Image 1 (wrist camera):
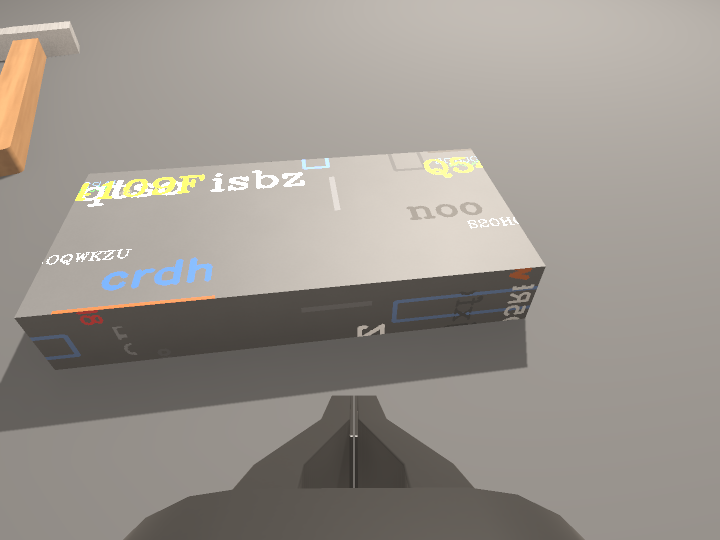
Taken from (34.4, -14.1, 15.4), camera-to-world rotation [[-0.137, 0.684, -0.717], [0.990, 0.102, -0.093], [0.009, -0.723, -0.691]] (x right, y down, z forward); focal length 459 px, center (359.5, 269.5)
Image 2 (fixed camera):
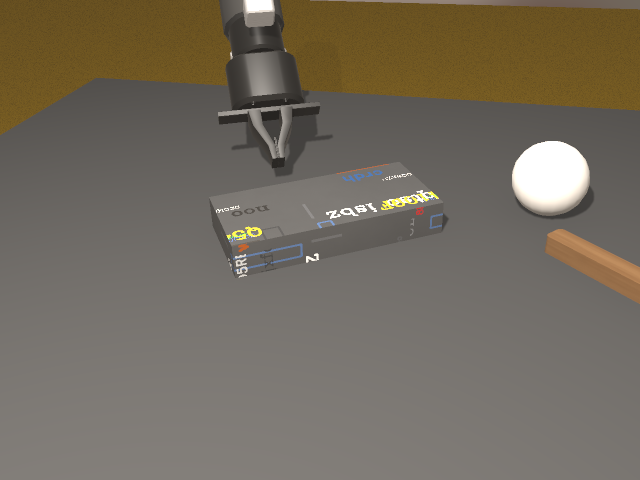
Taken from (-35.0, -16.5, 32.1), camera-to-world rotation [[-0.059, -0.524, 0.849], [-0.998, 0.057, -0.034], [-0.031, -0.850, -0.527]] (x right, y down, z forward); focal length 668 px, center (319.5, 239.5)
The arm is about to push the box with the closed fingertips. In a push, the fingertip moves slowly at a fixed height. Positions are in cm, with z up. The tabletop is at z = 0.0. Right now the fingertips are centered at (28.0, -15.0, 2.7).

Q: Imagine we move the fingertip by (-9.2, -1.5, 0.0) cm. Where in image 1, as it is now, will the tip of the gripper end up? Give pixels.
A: (351, 229)

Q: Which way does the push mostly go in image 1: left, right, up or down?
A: up

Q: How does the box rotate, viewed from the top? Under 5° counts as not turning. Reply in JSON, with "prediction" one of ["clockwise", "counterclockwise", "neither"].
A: {"prediction": "counterclockwise"}

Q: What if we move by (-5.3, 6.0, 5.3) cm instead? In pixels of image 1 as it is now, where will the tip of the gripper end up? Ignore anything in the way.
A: (591, 194)

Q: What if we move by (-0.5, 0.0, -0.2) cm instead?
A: (356, 418)

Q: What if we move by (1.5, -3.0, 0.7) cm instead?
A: (233, 456)
